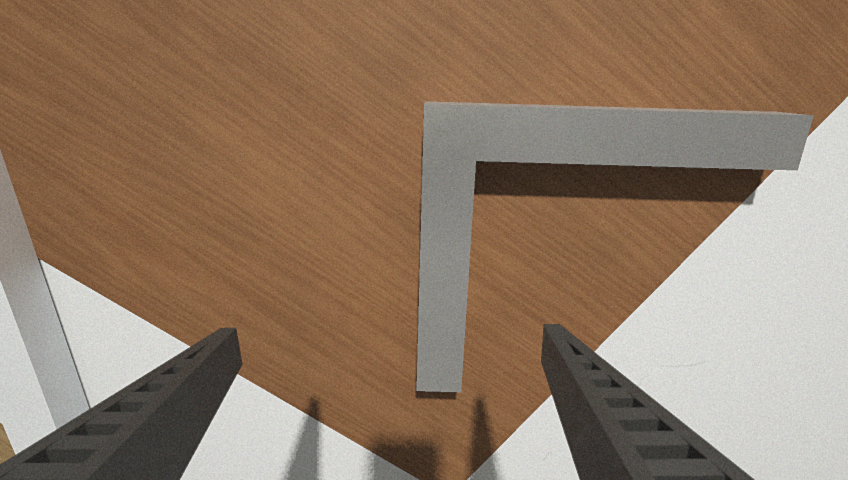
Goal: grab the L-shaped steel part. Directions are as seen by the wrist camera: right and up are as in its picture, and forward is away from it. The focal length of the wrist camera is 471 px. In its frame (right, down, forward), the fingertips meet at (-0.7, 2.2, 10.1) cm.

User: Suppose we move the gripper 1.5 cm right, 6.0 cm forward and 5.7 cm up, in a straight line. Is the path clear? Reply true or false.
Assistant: false

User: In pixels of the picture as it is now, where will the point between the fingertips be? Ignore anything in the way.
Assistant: (447, 140)
